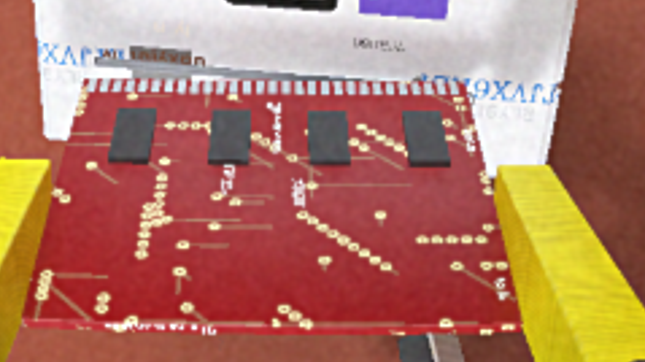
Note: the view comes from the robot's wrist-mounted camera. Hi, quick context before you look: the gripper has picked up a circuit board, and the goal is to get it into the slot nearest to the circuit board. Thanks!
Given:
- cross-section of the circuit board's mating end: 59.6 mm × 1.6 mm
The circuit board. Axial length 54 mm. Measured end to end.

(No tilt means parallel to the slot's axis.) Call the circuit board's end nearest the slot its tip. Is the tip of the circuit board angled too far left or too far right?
Too far left

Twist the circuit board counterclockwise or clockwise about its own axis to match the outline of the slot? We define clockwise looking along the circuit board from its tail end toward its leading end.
clockwise

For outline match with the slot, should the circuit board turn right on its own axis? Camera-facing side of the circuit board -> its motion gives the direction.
yes

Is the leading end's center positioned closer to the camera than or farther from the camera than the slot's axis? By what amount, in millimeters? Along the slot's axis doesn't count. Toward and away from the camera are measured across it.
1.9 mm closer
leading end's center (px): (274, 84)
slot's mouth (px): (276, 79)
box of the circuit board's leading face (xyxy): [90, 77, 458, 89]
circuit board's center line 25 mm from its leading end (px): (273, 181)
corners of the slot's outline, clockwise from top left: (97, 59), (460, 88), (458, 99), (97, 69)
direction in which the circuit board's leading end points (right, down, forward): [0.00, -0.50, 0.87]
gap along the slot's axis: 4.5 mm
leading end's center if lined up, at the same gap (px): (273, 94)
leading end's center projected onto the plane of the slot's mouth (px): (277, 69)
